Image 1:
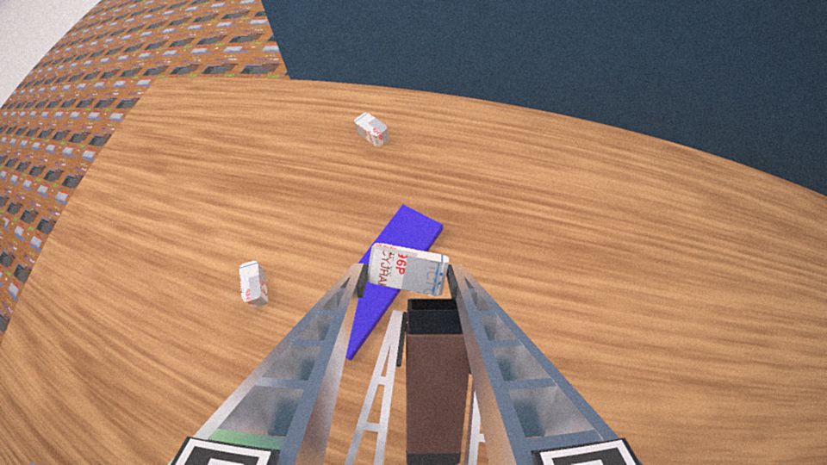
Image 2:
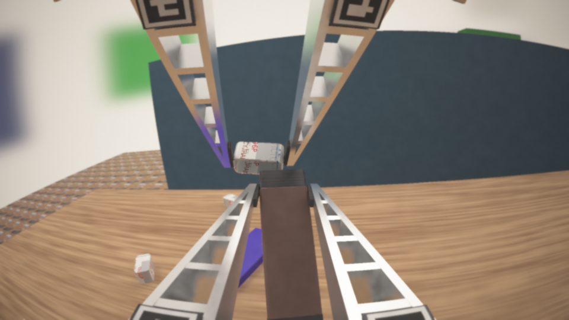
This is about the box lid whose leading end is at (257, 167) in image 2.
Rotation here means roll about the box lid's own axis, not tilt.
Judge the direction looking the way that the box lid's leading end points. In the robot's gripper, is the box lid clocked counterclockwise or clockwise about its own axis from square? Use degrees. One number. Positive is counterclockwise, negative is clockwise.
-5
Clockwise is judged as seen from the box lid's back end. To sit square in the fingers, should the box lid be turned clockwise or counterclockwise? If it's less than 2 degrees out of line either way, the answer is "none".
Counterclockwise
